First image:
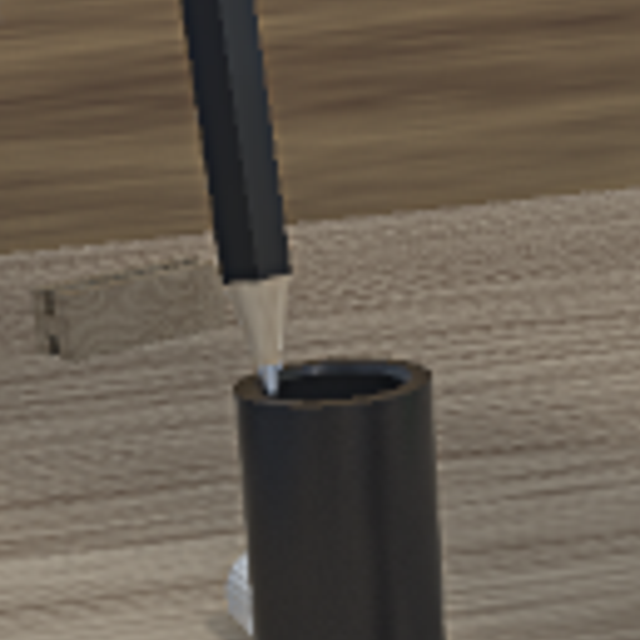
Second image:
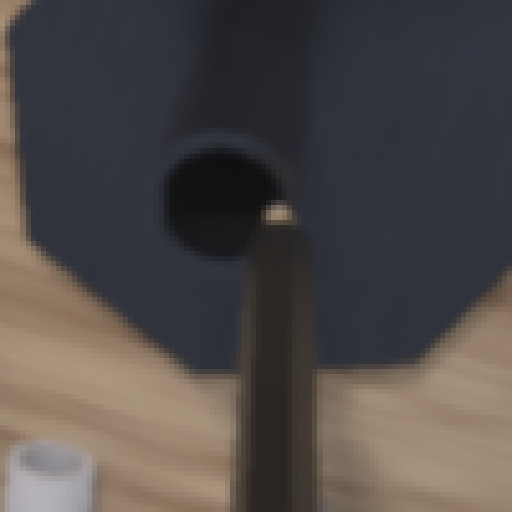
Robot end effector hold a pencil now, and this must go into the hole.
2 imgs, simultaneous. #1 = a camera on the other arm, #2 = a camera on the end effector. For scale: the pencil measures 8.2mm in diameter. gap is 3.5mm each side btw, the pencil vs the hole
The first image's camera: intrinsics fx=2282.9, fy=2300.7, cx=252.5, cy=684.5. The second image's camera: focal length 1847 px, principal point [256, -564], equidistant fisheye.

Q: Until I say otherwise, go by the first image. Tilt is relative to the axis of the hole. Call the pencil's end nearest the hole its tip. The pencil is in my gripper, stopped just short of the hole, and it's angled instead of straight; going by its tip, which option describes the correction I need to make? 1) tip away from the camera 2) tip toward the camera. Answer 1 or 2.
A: 1
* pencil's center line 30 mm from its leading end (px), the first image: [230, 94]
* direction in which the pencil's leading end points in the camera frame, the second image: [0.02, 0.00, 1.00]

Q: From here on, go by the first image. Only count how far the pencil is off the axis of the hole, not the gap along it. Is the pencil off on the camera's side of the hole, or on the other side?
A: the camera's side

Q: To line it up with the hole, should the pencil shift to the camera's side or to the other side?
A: the other side

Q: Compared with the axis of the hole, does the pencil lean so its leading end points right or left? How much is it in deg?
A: right, 4°

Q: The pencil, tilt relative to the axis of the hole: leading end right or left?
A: right
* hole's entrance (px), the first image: [332, 381]
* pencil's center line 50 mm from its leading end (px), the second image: [276, 399]
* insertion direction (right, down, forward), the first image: [0.08, 0.93, 0.36]
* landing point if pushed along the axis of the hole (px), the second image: [280, 206]
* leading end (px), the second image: [279, 207]
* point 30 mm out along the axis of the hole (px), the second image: [202, 295]
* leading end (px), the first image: [272, 392]
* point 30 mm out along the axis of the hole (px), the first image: [313, 85]
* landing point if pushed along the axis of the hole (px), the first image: [272, 394]
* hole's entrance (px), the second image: [221, 208]

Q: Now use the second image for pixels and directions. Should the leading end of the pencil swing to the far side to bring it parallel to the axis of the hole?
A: yes

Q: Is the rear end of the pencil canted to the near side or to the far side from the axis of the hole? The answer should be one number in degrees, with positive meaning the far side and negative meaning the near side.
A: 4
